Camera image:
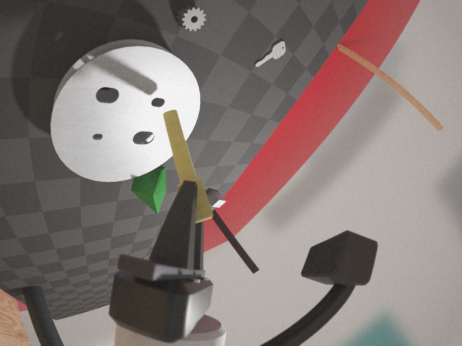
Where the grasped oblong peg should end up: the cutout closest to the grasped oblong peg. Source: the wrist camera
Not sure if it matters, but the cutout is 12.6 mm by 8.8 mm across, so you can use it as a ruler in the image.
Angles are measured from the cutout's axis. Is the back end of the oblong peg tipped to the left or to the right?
left
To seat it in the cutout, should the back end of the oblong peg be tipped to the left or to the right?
right
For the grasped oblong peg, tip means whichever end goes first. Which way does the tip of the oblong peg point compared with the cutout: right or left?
Right
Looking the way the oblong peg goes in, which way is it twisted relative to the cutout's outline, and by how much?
Counterclockwise, 41°
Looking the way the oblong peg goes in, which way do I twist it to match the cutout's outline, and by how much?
Clockwise, 41°
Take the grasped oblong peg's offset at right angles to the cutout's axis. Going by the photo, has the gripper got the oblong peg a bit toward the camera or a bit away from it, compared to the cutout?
A bit away from the camera, 4 mm.
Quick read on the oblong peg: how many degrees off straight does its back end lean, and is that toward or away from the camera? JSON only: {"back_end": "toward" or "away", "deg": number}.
{"back_end": "away", "deg": 13}
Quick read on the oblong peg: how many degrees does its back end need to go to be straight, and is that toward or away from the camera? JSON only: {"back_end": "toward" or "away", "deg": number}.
{"back_end": "toward", "deg": 13}
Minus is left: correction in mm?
-3 mm
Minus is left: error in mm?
3 mm
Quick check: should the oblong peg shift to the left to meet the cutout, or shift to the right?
It should shift to the left.
